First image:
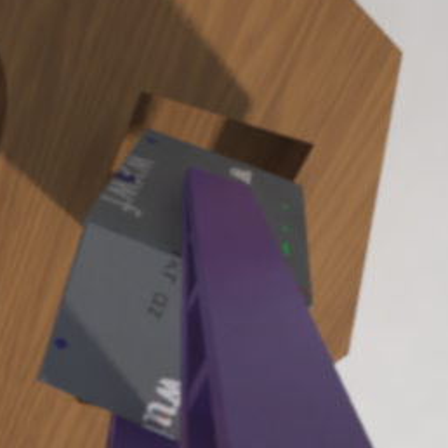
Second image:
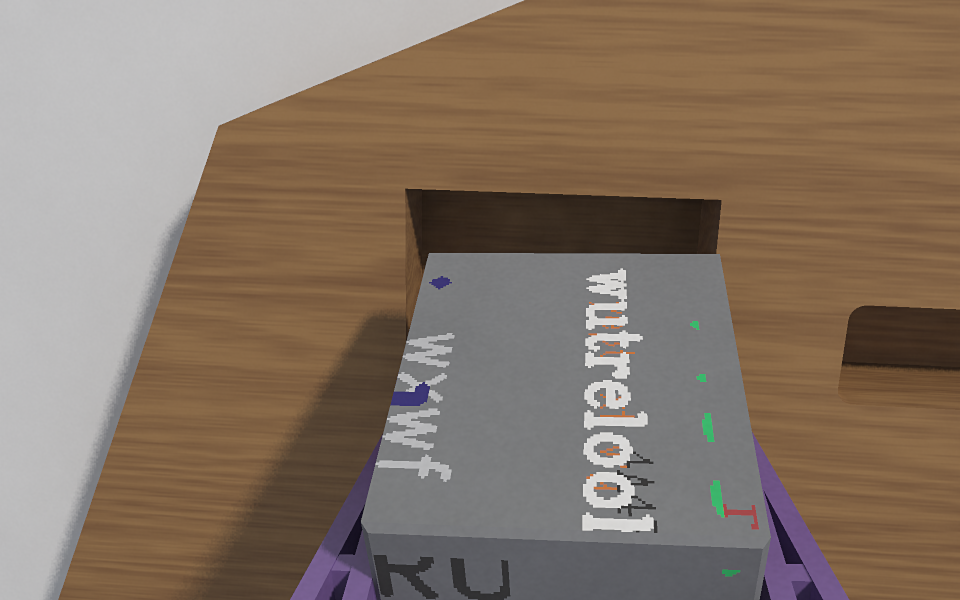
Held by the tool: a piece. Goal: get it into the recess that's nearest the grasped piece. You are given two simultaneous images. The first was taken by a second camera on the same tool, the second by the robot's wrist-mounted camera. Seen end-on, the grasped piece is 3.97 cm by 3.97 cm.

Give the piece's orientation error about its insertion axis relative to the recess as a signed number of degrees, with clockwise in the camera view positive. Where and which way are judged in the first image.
-3°

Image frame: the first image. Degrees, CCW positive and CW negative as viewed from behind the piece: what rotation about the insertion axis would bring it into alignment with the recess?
-3°

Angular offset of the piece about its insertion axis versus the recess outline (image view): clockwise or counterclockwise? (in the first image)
counterclockwise

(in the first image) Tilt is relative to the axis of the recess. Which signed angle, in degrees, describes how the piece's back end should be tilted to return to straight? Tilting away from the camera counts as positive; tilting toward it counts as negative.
+11°

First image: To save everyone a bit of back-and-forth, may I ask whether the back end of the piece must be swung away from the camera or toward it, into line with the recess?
Away

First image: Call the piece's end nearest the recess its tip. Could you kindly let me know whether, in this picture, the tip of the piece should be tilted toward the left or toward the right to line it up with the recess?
The tip should be tilted toward the left.

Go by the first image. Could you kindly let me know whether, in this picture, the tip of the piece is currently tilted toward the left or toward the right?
The tip is tilted toward the right.

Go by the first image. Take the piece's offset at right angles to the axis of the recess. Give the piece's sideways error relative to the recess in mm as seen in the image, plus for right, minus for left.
-1.4 mm

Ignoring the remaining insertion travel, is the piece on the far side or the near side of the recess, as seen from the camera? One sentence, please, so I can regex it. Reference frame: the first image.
It is on the far side.
